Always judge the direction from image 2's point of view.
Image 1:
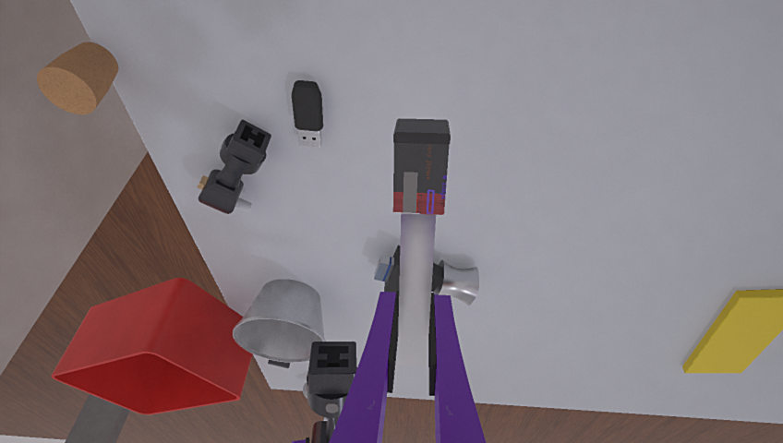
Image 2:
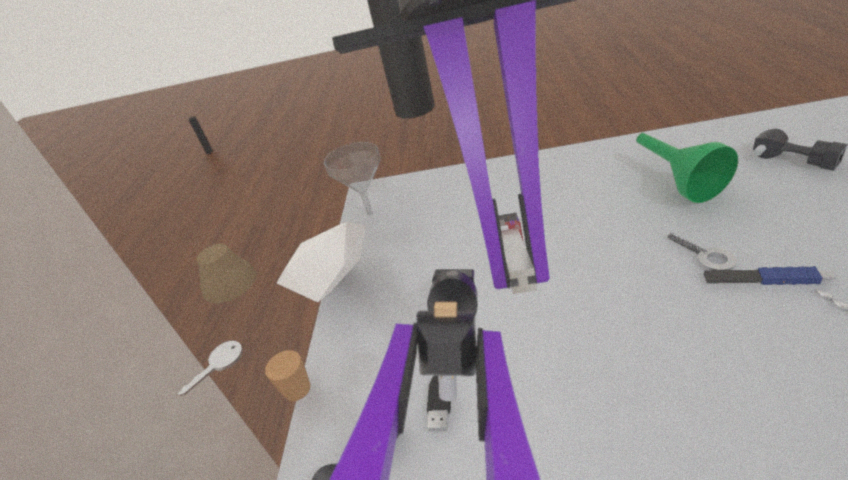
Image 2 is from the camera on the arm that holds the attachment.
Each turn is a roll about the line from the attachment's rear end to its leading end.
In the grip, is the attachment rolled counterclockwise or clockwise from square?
Counterclockwise
